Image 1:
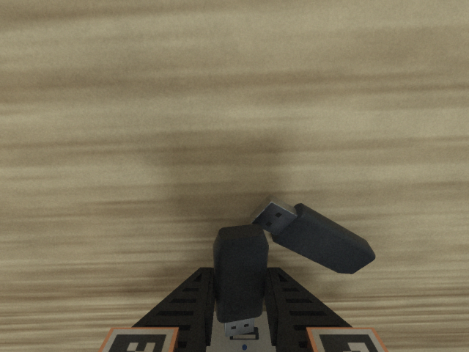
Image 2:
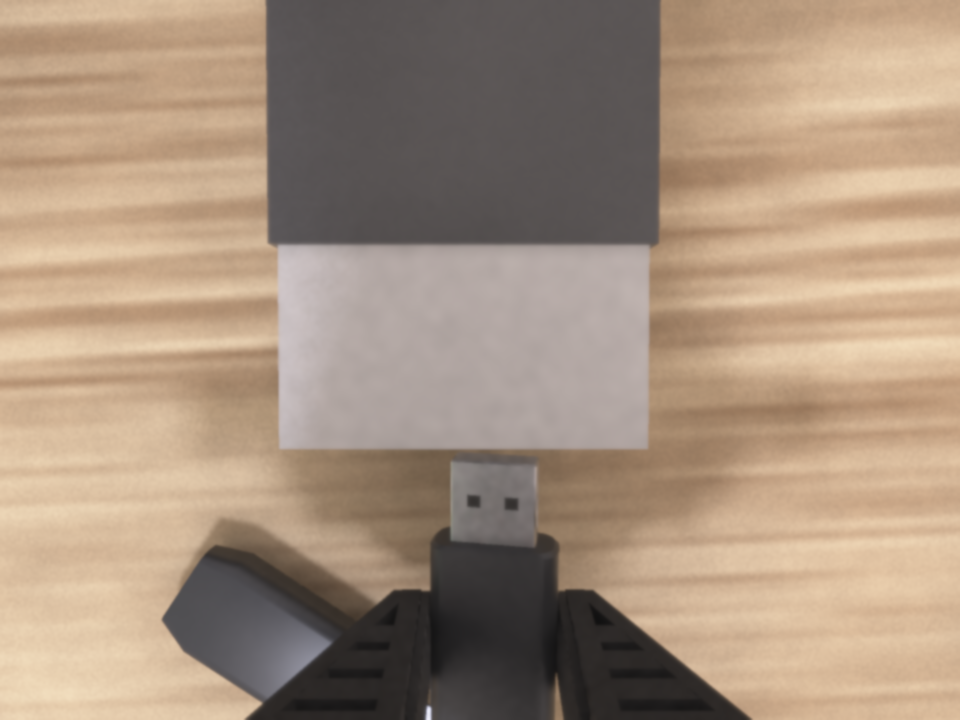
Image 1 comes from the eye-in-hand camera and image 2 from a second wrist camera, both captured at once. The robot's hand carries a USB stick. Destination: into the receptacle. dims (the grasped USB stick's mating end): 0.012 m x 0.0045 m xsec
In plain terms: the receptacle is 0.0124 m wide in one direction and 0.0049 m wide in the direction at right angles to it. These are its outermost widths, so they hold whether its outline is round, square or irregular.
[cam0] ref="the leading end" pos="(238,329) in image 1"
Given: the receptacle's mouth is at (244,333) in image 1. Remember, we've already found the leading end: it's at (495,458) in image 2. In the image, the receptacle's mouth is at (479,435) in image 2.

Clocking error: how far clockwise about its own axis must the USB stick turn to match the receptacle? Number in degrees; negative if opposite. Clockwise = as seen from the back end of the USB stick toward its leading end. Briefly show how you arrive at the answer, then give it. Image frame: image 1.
Across its leading end, its midline runs from (224,331) to (252,326)
Matched to the receptacle, that would run from (224,329) to (253,329)
So it's rolled about 10° counterclockwise
=> 10
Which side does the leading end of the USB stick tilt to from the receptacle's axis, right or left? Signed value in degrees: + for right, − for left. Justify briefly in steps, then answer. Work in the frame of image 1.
Leading end at (238,329)
50 mm back along its center line: (241,237)
If it were straight, that would be at (240,250)
The difference has a component of 0.1 px right
At about 3.18 px/mm, that's 0.1 / 3.18 = 0.0 mm
Its back end leans asin(0.0 / 50) = 0° that way
=> 0
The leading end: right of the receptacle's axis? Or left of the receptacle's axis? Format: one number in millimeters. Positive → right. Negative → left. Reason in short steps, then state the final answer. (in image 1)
Leading end at (238,329), receptacle at (244,333)
Gap along the axis ≈ 3.2 mm
Pushed straight in, it lands at (238,332)
Its miss has a component of 5.4 px left
Scale that way ≈ 2.34 px/mm
Offset = 5.4 / 2.34 = 2.3 mm
=> -2.3
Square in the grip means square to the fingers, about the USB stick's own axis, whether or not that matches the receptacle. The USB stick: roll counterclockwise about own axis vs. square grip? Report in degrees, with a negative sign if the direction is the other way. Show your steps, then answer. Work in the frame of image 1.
Across its leading end, its midline runs from (224,331) to (252,326)
Square in the fingers, that would run from (224,329) to (253,329)
So it's rolled about 10° counterclockwise
=> 10
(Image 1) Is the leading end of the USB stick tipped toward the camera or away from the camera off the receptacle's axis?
toward
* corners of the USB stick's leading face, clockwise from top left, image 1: (223,326), (251,321), (253,332), (225,337)
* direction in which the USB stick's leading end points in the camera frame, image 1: [-0.01, 0.89, 0.46]
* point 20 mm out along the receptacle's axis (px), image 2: (479,576)
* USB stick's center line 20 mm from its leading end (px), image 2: (494,591)
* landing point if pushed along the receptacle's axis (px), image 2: (495,435)
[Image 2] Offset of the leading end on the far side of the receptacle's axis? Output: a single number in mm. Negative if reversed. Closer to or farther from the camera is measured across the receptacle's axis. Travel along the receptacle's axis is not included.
0.2
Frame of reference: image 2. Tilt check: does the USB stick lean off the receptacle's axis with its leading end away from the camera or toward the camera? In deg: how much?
toward, 6 deg
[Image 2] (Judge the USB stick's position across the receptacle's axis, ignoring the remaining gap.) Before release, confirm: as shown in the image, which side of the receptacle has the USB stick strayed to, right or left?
Right
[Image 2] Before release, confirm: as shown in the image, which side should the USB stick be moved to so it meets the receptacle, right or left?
Left
